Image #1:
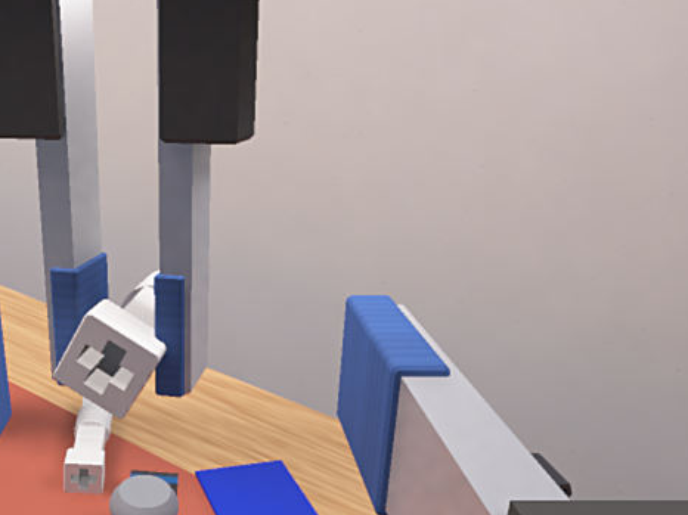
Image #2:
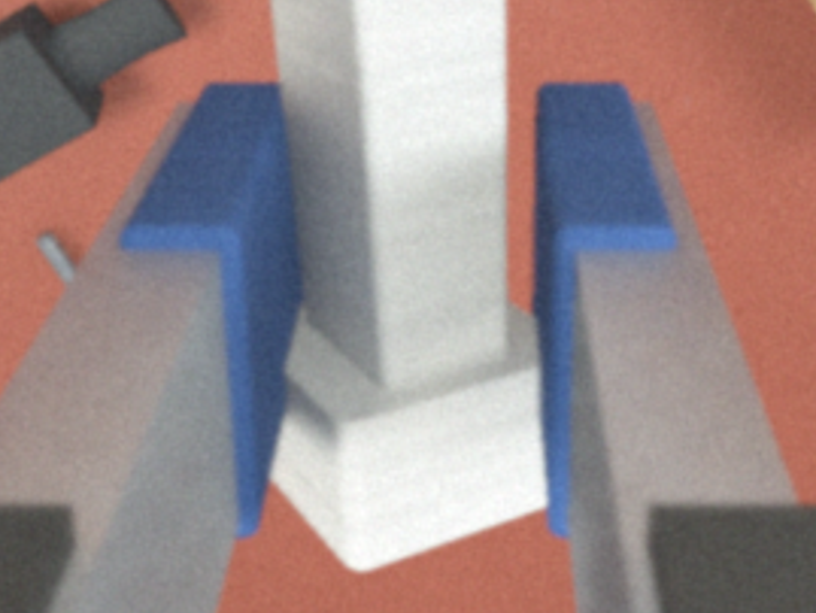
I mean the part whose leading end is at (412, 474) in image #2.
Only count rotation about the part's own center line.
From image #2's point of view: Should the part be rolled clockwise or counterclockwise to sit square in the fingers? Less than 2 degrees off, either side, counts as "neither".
Clockwise
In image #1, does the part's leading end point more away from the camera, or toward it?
Toward
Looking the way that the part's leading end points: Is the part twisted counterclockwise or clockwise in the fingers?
Counterclockwise
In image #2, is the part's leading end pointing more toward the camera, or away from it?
Away
